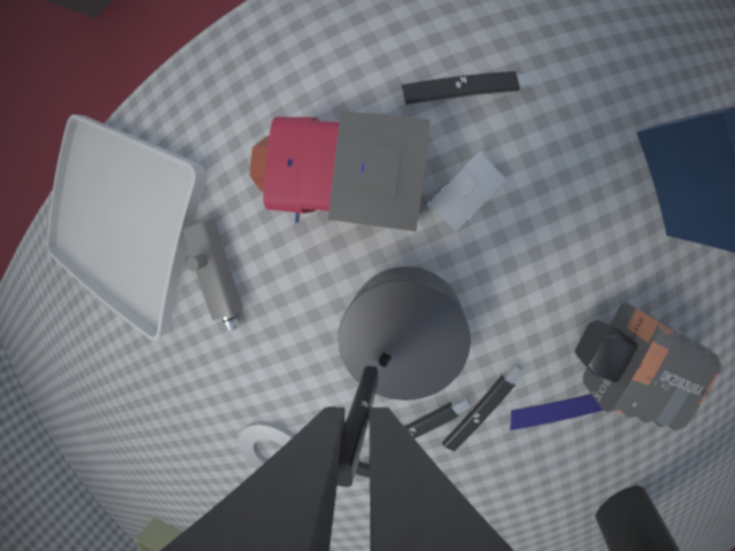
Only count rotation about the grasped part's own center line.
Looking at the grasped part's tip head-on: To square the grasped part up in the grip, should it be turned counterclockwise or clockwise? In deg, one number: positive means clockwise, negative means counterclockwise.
0
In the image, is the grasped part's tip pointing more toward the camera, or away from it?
away
